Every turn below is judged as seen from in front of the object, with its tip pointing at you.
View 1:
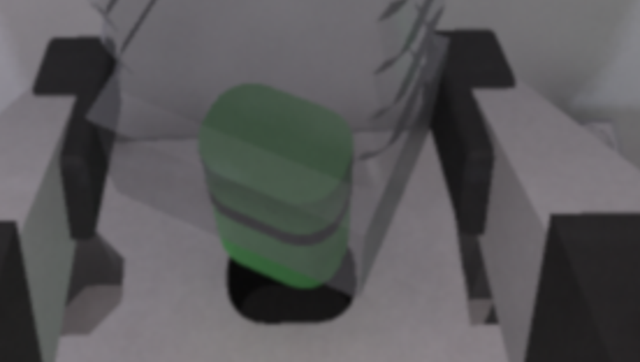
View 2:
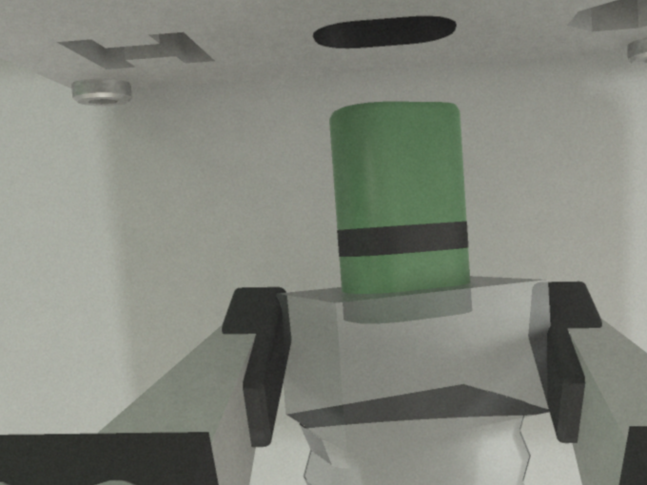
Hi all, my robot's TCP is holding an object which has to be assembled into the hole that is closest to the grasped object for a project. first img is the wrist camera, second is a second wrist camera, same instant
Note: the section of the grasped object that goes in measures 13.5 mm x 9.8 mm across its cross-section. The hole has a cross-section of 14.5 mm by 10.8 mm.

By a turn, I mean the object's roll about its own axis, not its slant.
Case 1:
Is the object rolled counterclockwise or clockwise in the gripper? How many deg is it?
counterclockwise, 26°
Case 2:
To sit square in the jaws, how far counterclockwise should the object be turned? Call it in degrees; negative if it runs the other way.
-26
